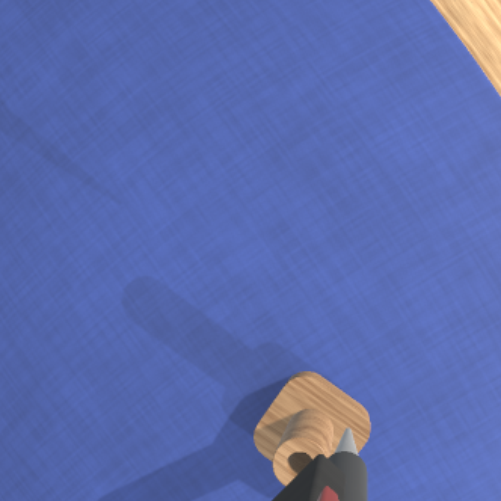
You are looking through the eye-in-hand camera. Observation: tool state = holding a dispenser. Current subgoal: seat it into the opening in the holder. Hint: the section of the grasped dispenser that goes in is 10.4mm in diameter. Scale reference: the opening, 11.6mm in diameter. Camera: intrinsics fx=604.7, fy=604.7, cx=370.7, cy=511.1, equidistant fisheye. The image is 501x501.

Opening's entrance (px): (299, 464)
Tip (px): (348, 430)
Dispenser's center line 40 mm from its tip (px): (345, 464)
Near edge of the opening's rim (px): (302, 451)
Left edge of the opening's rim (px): (286, 461)
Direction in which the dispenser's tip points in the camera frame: [-0.01, -0.39, 0.92]
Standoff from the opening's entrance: 24 mm
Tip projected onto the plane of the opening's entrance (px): (349, 414)
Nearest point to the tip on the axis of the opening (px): (293, 485)
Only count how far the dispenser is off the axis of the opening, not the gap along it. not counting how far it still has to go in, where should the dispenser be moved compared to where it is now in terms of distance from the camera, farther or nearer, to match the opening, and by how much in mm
farther, 26 mm
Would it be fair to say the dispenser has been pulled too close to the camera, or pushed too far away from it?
pulled
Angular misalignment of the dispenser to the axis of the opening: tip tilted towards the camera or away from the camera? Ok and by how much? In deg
0 degrees
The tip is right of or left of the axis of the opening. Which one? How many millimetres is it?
Right, 16 mm
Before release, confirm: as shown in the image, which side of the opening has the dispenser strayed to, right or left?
Right
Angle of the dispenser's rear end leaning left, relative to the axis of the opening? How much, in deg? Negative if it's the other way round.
0
